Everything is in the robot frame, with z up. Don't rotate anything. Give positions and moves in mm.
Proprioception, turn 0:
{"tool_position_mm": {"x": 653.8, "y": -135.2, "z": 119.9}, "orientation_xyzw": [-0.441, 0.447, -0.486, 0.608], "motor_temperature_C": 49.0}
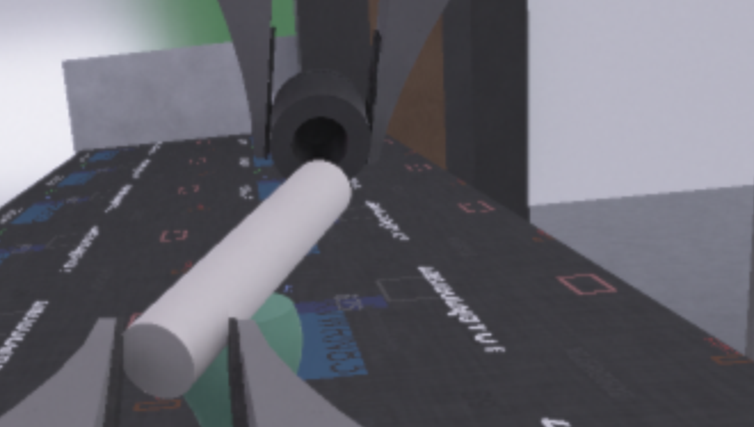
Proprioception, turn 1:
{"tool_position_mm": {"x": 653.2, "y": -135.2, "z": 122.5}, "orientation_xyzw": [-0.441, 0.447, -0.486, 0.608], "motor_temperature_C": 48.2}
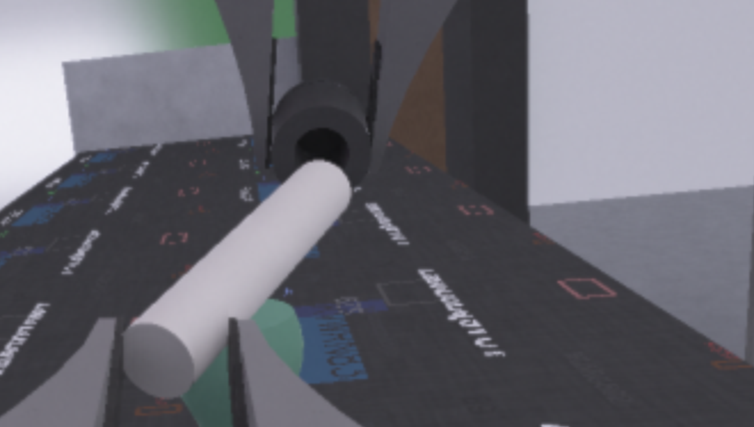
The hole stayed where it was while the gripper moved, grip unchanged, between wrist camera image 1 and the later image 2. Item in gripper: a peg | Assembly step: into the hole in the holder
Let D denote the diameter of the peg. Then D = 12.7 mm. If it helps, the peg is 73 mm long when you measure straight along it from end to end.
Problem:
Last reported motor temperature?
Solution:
48.2 C
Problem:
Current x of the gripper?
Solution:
653.2
